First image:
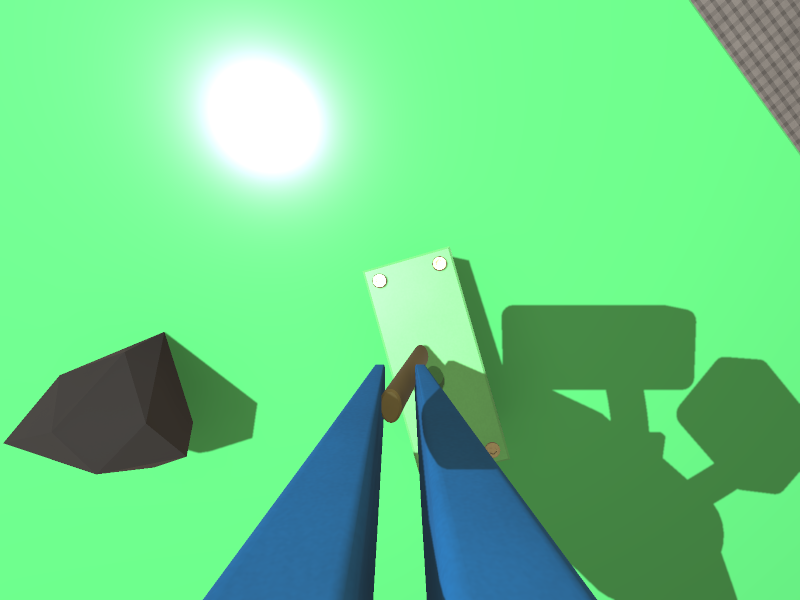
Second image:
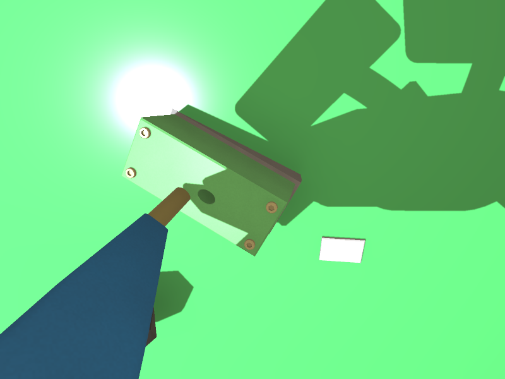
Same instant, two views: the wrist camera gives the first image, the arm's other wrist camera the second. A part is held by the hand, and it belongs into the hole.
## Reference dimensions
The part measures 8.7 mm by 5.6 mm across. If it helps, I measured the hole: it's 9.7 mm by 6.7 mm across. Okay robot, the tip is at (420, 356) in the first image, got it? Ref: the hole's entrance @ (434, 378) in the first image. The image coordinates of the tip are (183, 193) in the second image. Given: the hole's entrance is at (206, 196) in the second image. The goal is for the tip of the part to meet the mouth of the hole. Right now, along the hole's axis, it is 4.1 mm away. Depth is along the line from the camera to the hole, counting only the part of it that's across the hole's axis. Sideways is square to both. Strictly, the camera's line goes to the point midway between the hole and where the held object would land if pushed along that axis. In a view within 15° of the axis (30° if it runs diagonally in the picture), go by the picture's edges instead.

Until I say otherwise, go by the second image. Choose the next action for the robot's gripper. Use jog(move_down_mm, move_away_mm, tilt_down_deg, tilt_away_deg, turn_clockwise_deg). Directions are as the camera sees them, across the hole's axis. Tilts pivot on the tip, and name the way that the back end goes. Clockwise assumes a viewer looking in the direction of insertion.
jog(7.9, -6.7, -7, -5, -16)
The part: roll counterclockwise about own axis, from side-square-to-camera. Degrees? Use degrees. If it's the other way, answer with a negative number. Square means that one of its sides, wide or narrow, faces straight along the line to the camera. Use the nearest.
3
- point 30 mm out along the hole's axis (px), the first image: (435, 394)
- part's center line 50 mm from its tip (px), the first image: (395, 397)
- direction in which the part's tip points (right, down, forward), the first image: [0.18, -0.10, 0.98]
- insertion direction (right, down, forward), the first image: [0.07, 0.01, 1.00]
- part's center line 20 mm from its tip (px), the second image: (163, 213)
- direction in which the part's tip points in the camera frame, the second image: [0.23, -0.43, 0.87]
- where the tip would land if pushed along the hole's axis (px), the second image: (187, 191)
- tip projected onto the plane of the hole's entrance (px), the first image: (421, 354)
